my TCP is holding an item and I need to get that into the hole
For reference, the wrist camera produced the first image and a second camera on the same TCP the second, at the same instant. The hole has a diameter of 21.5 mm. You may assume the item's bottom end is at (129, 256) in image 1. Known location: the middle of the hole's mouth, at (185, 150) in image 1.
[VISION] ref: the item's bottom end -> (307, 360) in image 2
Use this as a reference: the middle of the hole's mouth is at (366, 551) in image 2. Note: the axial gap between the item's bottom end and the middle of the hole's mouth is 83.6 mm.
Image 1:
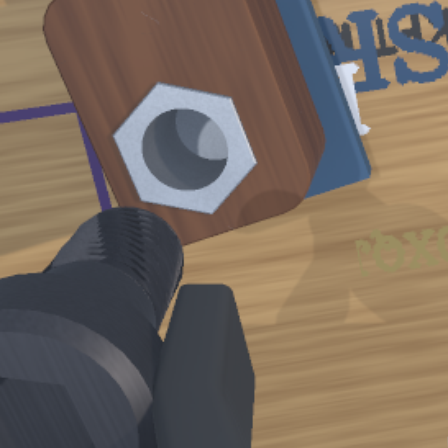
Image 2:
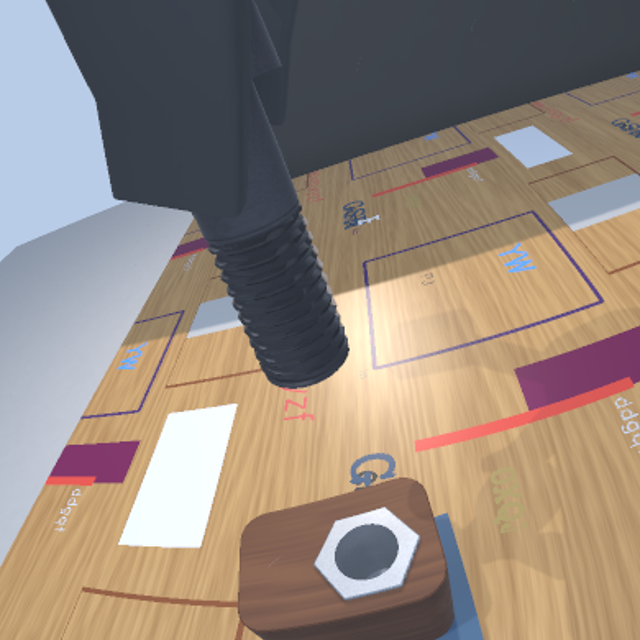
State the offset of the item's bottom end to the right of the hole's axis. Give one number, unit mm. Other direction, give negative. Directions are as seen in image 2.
6.4
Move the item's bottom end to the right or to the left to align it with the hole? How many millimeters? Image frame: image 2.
6.4 mm left
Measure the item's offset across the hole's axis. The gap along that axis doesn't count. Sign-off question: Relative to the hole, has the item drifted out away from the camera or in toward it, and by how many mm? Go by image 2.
Out away from the camera, 3.6 mm
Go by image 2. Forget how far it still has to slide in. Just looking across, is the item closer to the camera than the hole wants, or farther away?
farther away
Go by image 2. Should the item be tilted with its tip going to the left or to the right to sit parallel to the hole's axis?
Right
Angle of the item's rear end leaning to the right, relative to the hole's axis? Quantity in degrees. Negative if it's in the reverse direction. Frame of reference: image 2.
2
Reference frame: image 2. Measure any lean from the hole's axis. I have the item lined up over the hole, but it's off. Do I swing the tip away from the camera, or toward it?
Away from the camera.
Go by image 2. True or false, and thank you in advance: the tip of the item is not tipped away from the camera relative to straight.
True
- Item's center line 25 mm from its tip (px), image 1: (101, 301)
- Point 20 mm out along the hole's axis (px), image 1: (168, 165)
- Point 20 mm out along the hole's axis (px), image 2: (353, 524)
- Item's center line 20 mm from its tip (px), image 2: (277, 283)
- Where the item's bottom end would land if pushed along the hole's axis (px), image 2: (380, 534)
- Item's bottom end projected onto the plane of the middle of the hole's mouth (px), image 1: (211, 164)
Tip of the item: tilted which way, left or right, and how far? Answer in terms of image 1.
4° to the left
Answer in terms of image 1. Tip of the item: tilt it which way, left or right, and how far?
4° to the right
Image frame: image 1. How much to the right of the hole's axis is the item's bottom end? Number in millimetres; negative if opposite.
6.2
